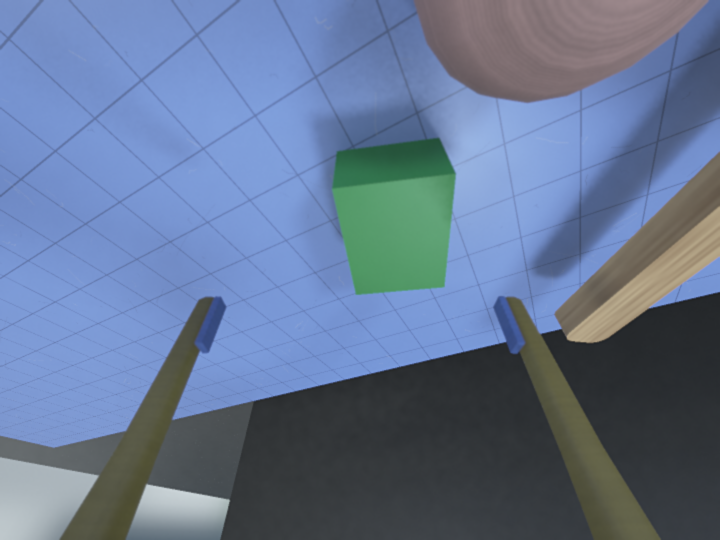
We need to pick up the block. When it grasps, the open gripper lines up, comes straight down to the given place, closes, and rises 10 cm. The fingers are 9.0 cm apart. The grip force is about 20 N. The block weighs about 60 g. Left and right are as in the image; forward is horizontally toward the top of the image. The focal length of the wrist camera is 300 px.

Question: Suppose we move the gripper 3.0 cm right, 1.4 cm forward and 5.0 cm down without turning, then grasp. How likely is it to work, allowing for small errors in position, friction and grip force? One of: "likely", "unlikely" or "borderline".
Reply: likely
